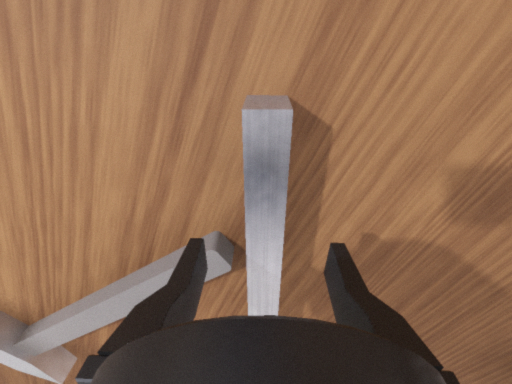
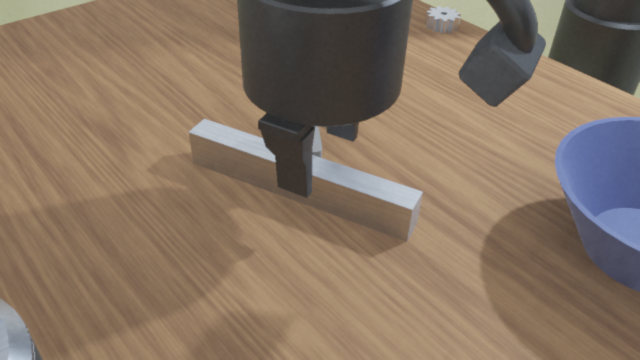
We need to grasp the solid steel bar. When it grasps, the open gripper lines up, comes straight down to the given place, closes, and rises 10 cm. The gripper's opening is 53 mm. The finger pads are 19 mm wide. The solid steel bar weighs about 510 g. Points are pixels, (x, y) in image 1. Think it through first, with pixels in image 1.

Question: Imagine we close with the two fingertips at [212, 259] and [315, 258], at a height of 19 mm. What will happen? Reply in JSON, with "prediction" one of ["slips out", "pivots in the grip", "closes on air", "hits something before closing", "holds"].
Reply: Way in: clear.
The fingers overlap it by 7 mm from their tips.
Width at the pads: 17 mm
Once gripped, the pads press on it head-on.
Weight: about 510 g
Center of mass: [264, 249], 1 mm horizontally from the middle of where it's gripped
The pads can hold that.
Answer: {"prediction": "holds"}
